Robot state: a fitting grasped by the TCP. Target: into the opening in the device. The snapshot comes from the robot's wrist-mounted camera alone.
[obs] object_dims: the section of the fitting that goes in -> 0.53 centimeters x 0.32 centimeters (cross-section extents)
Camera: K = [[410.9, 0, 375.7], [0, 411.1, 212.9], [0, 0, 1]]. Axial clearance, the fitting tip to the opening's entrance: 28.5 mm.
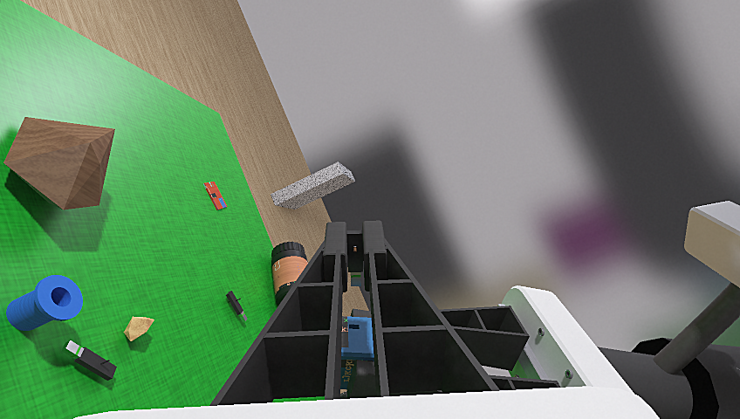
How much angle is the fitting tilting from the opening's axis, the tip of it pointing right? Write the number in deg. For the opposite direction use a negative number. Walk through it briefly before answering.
Tip at (356, 284)
30 mm back along its center line: (354, 235)
If it were straight, that would be at (363, 234)
The difference has a component of 8.3 px left
At about 2.03 px/mm, that's 8.3 / 2.03 = 4.1 mm
Its rear end leans asin(4.1 / 30) = 8° that way, so its tip points right
So: 8
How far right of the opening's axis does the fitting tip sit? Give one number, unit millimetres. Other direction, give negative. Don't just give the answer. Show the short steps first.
Tip at (356, 284), opening at (354, 326)
Gap along the axis ≈ 28.5 mm
Pushed straight in, it lands at (349, 327)
Its miss has a component of 4.2 px left
Scale that way ≈ 1.81 px/mm
Offset = 4.2 / 1.81 = 2.3 mm
So: -2.3
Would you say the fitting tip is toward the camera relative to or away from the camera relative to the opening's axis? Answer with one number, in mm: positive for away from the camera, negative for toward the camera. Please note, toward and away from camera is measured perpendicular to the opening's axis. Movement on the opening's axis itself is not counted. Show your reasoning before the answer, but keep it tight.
Tip at (356, 284), opening at (354, 326)
Gap along the axis ≈ 28.5 mm
Pushed straight in, it lands at (349, 327)
Its miss has a component of 1.4 px toward the camera
Scale that way ≈ 1.2 px/mm
Offset = 1.4 / 1.2 = 1.2 mm
So: -1.2
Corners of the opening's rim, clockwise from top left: (348, 324), (359, 324), (359, 329), (349, 328)
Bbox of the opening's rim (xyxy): [348, 324, 359, 329]
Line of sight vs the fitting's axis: 53°
